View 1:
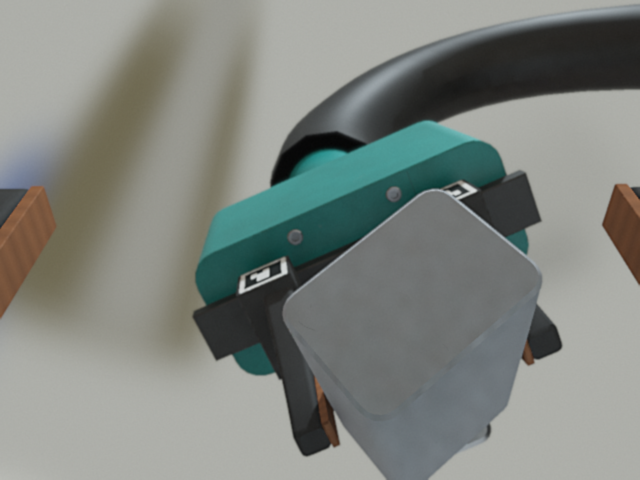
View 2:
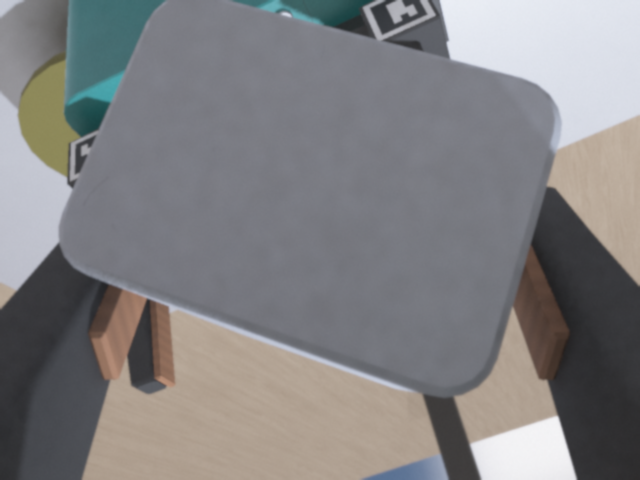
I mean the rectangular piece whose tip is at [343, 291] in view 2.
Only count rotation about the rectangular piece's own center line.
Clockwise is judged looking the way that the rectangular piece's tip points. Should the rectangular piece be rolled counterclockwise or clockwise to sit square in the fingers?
counterclockwise
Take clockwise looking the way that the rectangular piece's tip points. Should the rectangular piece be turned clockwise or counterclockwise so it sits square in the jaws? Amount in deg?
counterclockwise, 19°
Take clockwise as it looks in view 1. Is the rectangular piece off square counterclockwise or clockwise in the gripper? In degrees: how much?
counterclockwise, 19°
